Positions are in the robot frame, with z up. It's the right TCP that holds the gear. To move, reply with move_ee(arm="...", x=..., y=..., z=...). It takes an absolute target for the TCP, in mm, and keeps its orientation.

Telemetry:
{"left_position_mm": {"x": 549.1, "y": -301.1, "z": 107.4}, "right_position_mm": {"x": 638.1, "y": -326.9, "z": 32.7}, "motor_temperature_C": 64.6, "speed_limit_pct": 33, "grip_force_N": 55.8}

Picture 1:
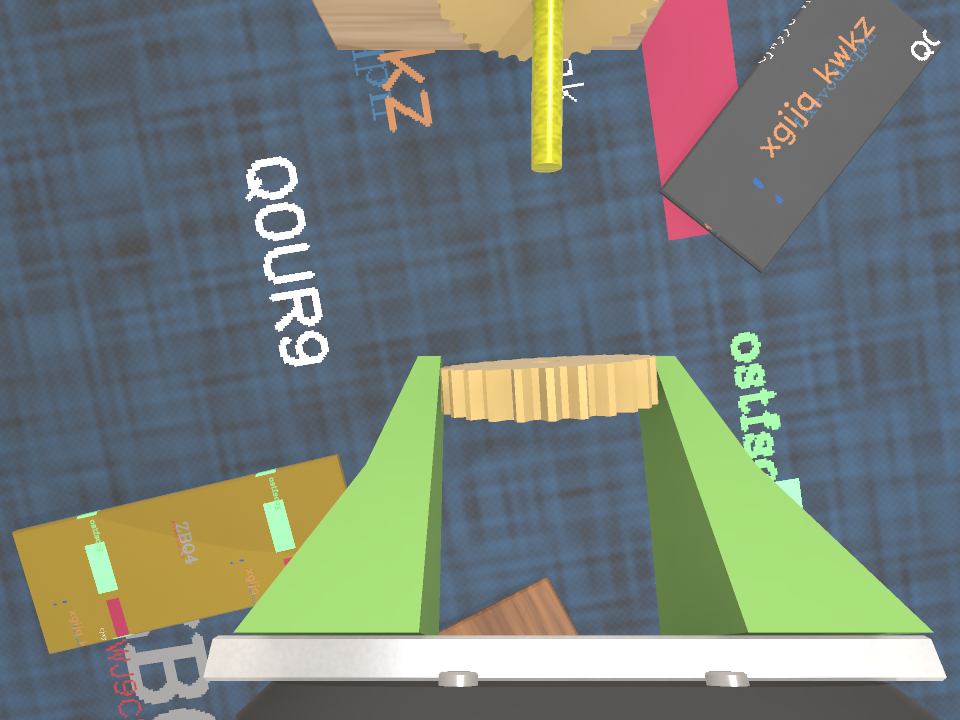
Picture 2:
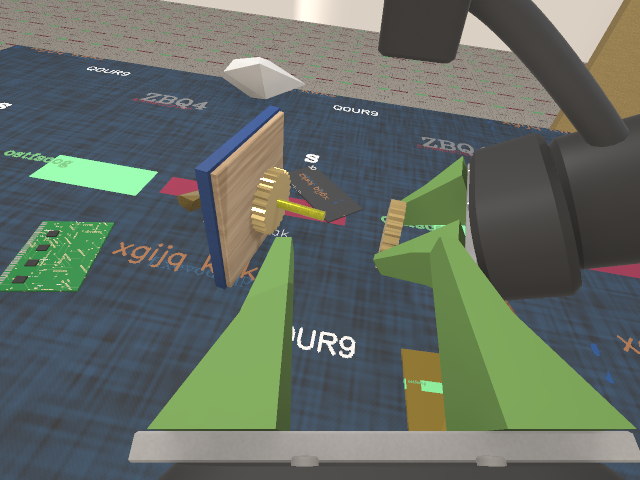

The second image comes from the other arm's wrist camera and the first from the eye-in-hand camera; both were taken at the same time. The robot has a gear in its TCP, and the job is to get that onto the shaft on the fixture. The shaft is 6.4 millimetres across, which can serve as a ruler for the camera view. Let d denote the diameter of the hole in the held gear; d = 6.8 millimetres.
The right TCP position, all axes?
{"x": 638.1, "y": -326.9, "z": 32.7}
